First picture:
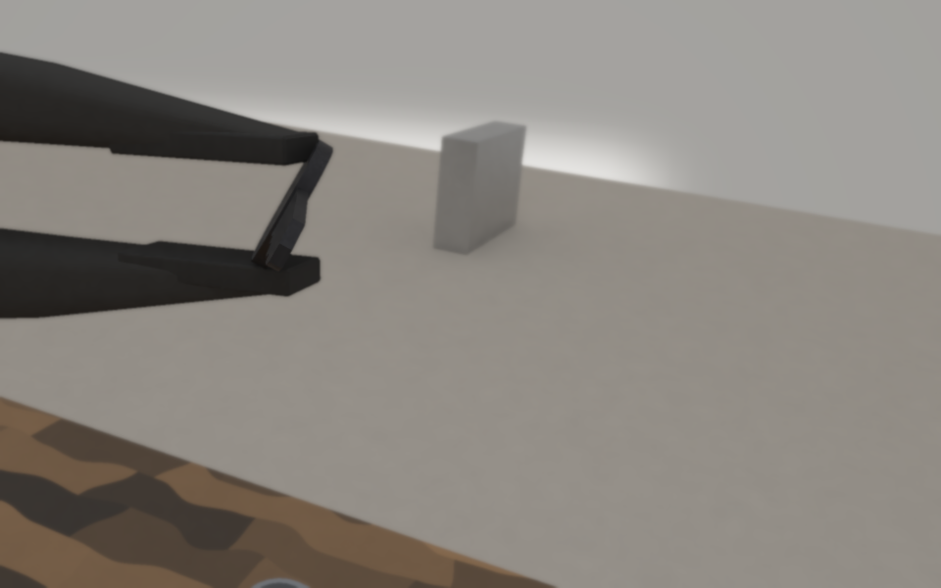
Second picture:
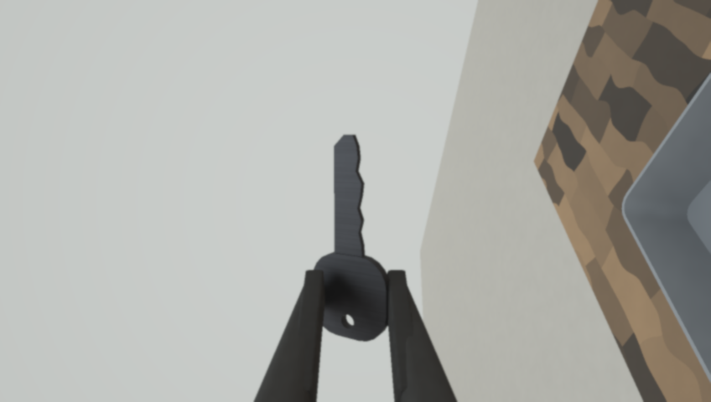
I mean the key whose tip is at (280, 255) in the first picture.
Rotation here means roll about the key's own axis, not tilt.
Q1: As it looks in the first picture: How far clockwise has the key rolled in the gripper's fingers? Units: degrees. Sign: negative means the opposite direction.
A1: 30

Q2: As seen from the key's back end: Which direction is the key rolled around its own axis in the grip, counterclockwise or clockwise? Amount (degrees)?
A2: 30 degrees counterclockwise

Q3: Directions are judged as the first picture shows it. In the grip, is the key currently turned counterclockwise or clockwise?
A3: Clockwise

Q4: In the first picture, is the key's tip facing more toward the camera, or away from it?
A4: Toward

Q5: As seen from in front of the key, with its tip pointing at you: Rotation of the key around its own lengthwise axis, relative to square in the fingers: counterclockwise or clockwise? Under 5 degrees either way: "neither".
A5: Clockwise
